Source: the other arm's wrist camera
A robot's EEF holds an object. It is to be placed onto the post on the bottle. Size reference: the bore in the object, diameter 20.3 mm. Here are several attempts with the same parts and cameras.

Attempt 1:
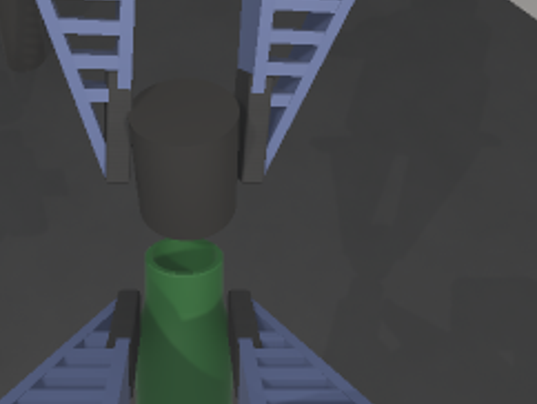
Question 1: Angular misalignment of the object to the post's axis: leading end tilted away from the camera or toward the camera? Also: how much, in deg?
Away, 21.2°

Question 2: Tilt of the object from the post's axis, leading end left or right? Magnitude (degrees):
Right, 2.0°

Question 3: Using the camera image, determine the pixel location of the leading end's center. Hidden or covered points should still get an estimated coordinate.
(187, 203)

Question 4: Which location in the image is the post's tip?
(184, 254)

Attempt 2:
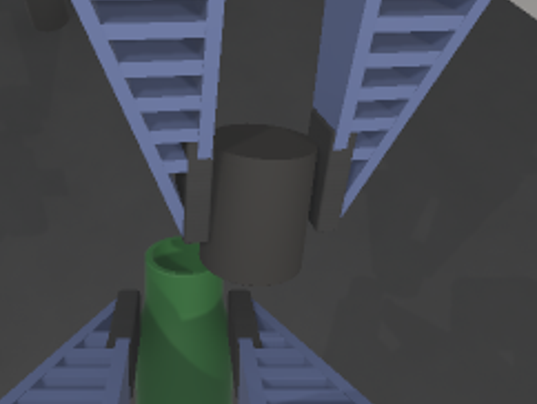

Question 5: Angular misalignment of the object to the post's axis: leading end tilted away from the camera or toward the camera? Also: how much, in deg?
Toward, 0.4°

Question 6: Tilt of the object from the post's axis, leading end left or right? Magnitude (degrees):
Left, 2.7°

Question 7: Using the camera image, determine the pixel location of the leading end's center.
(249, 258)

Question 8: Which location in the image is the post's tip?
(184, 254)

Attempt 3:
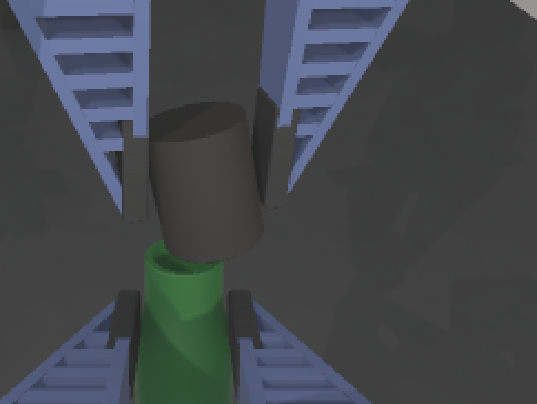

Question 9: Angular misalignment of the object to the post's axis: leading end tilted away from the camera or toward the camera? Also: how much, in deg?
Away, 2.4°

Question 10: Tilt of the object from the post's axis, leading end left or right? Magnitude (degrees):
Right, 10.7°

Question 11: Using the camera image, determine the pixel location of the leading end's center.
(213, 234)

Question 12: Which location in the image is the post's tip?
(184, 254)

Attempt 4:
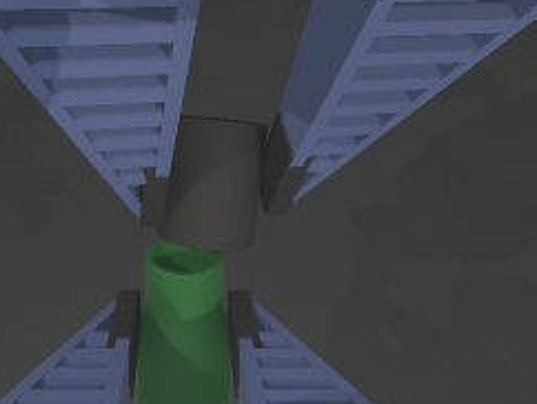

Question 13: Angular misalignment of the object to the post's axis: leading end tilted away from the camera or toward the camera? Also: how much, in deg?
Toward, 15.1°

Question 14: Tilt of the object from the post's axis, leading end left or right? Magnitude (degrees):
Left, 5.9°

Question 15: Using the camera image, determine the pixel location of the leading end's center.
(204, 237)

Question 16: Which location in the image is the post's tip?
(184, 254)

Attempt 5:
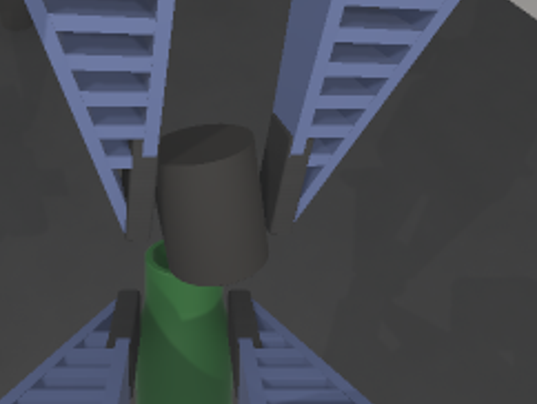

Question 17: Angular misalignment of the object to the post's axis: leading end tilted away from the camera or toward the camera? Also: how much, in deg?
Away, 1.5°

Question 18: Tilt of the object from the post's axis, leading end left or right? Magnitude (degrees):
Right, 9.3°

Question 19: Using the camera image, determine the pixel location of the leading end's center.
(218, 257)

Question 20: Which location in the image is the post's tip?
(184, 254)

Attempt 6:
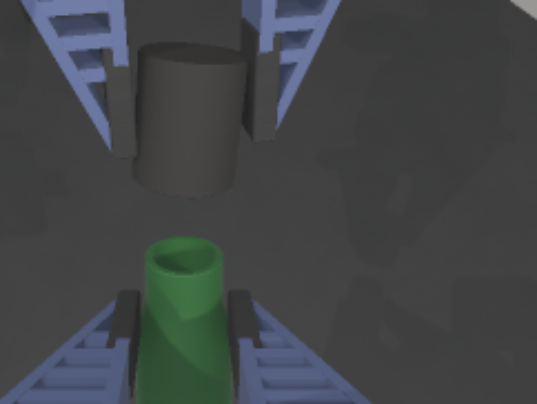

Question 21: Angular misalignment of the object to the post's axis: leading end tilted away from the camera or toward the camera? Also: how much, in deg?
Away, 0.2°

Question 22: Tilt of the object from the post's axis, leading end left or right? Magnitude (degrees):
Left, 4.5°

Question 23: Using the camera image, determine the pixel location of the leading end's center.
(183, 176)

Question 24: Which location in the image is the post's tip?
(184, 254)
